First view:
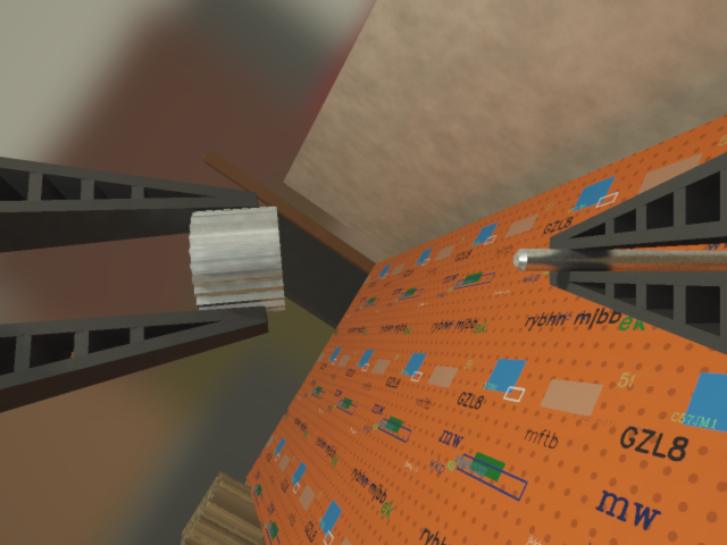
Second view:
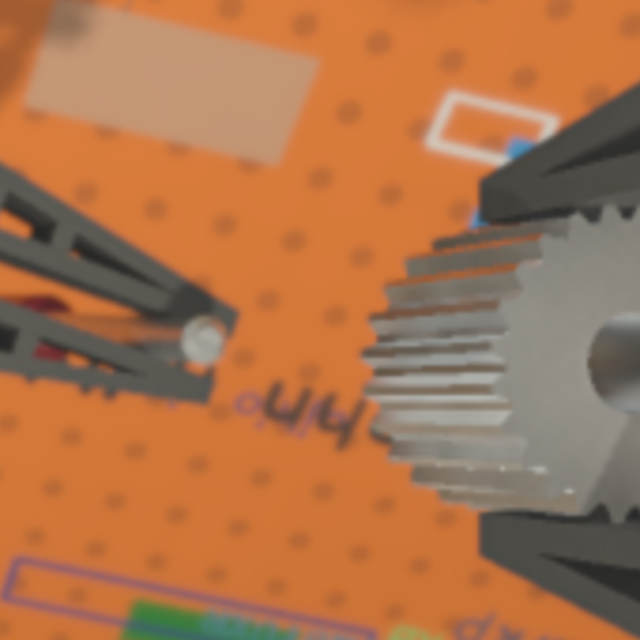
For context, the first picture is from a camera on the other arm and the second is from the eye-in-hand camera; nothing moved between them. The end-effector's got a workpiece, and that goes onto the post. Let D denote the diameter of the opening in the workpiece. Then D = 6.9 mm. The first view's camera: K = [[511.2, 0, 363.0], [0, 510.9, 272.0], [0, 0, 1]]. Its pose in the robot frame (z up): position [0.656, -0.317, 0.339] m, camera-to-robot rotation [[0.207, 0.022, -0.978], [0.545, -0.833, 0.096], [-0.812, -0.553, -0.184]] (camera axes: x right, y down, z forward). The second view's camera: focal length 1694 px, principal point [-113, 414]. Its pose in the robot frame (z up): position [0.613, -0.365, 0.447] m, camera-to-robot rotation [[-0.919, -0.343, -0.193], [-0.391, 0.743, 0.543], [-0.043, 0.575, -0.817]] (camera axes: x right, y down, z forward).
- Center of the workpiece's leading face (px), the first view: [281, 258]
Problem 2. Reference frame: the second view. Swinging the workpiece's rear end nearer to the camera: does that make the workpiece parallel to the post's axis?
Yes
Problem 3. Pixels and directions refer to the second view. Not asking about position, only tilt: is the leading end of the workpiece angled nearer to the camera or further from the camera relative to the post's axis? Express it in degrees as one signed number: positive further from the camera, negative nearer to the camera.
-4
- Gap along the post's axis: 53.6 mm
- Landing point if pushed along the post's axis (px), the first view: [511, 259]
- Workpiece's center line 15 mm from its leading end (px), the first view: [208, 264]
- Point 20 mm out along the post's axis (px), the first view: [434, 259]
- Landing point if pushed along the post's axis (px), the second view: [228, 348]
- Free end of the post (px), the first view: [516, 260]
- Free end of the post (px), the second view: [209, 340]
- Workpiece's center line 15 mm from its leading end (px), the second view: [613, 364]
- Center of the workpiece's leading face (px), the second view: [486, 368]
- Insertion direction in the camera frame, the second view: [-0.18, -0.07, 0.98]
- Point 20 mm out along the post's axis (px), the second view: [284, 345]
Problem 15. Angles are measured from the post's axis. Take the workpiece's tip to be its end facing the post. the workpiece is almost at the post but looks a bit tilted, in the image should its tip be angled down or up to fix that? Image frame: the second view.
its tip should be angled up.
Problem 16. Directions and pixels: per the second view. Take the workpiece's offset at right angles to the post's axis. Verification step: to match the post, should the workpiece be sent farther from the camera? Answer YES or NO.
NO
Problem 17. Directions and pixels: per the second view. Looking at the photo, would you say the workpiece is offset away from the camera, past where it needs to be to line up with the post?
Yes
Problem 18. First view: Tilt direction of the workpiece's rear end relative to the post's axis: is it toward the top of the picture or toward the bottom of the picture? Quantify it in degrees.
Down, 5°
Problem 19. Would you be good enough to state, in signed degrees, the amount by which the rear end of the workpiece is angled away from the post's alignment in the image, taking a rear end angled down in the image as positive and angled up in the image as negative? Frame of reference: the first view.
+5°
